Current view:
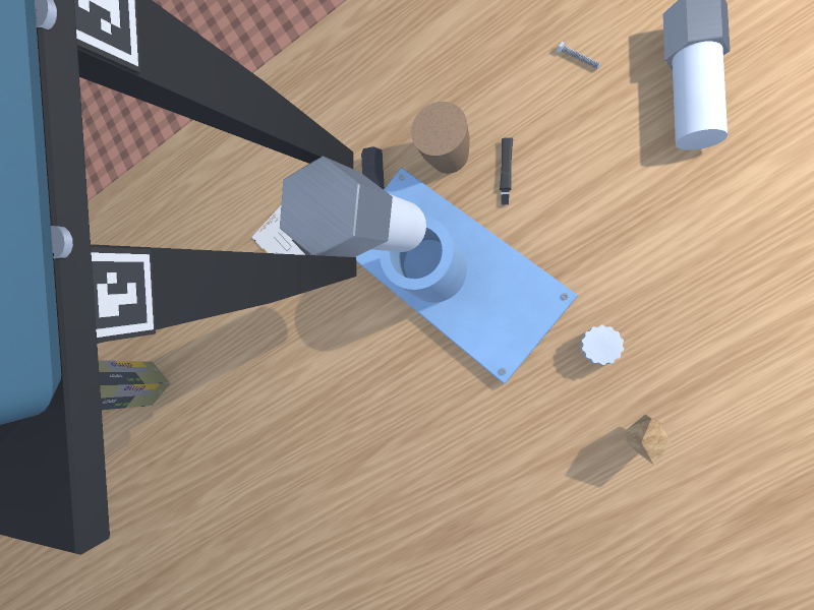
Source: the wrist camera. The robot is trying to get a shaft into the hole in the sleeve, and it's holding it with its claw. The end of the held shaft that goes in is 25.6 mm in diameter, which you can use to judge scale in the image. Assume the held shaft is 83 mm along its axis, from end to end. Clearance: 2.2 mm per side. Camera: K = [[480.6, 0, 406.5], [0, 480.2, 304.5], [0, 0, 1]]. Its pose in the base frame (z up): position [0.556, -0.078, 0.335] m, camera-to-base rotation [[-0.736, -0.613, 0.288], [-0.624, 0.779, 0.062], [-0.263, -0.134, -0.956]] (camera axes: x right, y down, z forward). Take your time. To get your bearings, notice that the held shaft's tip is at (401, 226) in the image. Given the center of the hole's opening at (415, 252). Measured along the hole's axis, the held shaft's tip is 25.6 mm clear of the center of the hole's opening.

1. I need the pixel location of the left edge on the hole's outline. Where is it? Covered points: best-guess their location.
(389, 253)

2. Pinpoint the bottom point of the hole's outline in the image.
(415, 278)

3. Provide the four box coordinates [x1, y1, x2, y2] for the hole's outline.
[389, 225, 442, 278]

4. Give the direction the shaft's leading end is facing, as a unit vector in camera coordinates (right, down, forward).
[0.34, -0.07, 0.94]

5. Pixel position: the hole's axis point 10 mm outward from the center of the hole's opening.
(411, 247)

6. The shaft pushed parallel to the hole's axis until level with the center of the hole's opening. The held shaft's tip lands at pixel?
(414, 239)

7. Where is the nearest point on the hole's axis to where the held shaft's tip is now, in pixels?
(403, 239)

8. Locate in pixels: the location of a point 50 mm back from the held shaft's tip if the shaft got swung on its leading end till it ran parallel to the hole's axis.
(368, 190)

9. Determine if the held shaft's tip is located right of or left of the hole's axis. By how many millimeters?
left, 0.6 mm

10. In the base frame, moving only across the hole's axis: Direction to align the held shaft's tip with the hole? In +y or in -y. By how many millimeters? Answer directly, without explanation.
+y, 4.9 mm

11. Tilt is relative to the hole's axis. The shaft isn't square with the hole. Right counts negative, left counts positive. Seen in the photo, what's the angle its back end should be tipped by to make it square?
-4.8°

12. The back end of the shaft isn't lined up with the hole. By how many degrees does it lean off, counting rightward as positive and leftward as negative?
-4.8°

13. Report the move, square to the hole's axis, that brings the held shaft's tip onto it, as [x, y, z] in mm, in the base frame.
[-5.0, 4.9, 0.0]

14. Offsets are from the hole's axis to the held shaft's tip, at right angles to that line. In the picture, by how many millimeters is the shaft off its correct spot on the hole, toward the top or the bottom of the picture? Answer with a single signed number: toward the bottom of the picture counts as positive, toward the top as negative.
-7.0 mm

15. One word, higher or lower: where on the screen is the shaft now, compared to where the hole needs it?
higher

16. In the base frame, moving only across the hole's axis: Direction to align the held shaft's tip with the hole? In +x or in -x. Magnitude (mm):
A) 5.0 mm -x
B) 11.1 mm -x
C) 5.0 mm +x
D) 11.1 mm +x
A

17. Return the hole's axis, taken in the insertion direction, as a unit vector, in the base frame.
[0.00, 0.00, -1.00]

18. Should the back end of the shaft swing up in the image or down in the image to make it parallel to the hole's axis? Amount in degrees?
up, 11.7 degrees
